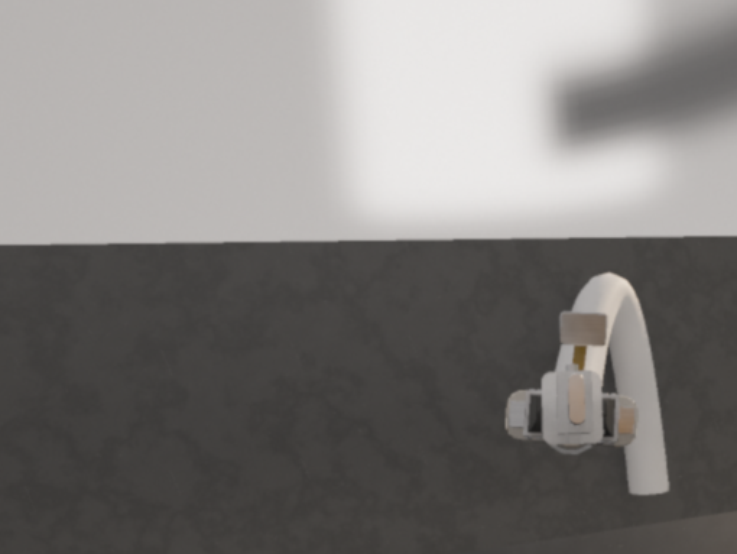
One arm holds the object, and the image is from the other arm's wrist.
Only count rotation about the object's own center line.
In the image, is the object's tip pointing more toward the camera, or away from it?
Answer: toward
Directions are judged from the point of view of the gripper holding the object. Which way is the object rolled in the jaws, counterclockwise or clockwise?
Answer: clockwise
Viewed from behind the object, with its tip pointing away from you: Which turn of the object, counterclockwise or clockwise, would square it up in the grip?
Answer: counterclockwise
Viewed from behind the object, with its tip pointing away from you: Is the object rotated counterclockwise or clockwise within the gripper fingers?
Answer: clockwise
